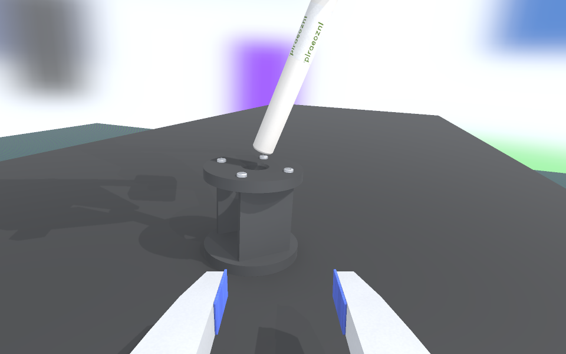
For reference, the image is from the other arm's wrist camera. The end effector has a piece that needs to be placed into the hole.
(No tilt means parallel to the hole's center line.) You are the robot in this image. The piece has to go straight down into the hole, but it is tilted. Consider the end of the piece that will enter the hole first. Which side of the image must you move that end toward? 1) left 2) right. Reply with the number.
2

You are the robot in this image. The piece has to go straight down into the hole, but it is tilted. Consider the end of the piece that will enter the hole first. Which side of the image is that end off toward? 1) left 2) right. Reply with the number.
1

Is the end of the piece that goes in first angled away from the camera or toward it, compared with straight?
away

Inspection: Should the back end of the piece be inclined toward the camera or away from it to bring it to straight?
The back end should be inclined 7° away from the camera.

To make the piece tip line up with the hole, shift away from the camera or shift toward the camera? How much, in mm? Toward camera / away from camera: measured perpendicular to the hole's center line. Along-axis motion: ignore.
Hard to tell from this view: somewhere between 9.0 mm toward and 1.0 mm away. I'd look again from closer, or from another side.

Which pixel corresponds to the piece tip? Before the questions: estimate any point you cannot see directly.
[262, 149]

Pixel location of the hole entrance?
[255, 166]

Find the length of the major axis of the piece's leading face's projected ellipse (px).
19 px

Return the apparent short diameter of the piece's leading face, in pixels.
6 px

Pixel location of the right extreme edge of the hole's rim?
[267, 166]

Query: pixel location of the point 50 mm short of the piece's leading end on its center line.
[296, 68]

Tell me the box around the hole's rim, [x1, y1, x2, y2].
[243, 163, 267, 169]

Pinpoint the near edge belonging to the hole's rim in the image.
[255, 169]

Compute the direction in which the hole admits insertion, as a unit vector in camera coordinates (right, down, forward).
[-0.05, 0.96, 0.28]

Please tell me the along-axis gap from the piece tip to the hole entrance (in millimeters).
10.0 mm

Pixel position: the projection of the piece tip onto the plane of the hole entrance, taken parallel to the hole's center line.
[261, 166]

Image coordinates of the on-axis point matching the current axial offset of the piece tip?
[255, 149]
